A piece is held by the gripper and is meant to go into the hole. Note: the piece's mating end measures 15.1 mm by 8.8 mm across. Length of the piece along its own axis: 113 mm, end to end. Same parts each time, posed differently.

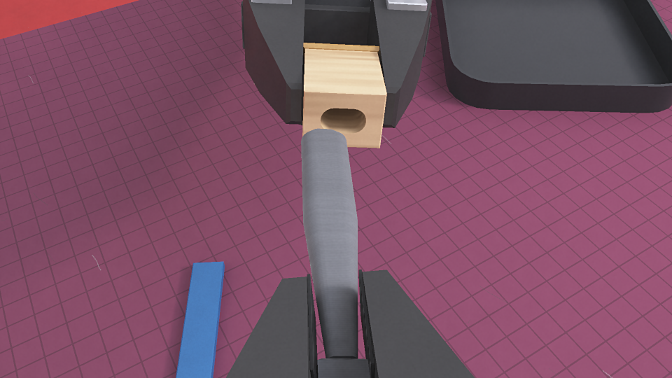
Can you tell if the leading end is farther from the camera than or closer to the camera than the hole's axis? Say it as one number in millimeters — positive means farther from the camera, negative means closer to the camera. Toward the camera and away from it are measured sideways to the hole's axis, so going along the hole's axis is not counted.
-0.7
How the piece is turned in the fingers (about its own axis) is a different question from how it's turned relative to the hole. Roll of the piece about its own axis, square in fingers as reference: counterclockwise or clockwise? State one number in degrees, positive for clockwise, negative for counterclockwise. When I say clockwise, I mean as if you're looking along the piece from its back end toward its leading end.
9
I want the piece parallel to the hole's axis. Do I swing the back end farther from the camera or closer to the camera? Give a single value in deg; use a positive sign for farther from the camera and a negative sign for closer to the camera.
-2
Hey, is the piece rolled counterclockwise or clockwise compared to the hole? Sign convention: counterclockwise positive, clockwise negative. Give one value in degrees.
-2
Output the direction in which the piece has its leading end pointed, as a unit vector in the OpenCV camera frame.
[-0.06, -0.63, 0.78]

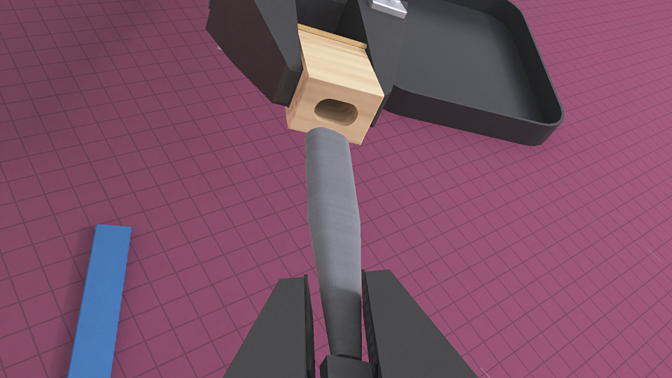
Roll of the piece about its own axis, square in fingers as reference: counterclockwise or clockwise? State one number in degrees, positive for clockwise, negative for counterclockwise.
26
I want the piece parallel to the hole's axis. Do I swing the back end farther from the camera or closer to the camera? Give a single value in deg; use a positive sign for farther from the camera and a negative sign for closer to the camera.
3
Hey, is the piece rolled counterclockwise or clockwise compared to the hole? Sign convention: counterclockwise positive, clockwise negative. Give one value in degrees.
-2
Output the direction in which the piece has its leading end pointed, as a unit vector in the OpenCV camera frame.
[-0.06, -0.63, 0.78]

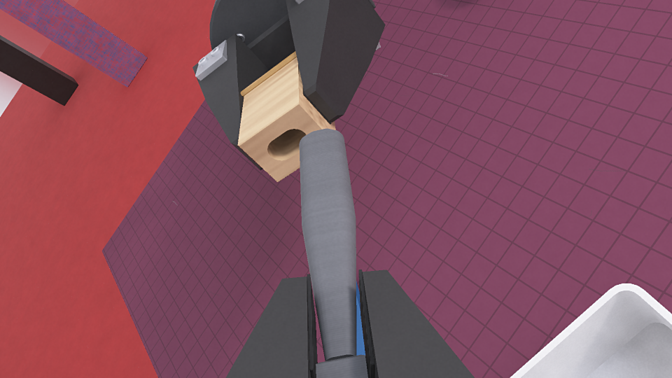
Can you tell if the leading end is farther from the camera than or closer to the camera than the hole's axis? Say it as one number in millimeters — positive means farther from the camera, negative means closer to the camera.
-10.5
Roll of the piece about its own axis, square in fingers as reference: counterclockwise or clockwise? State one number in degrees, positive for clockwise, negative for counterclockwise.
-9
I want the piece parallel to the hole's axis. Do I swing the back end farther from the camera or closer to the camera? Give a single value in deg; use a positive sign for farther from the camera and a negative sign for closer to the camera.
0
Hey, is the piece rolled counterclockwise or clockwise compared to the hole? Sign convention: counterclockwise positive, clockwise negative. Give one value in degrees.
-24
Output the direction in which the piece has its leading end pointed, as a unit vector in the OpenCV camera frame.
[-0.07, -0.62, 0.78]
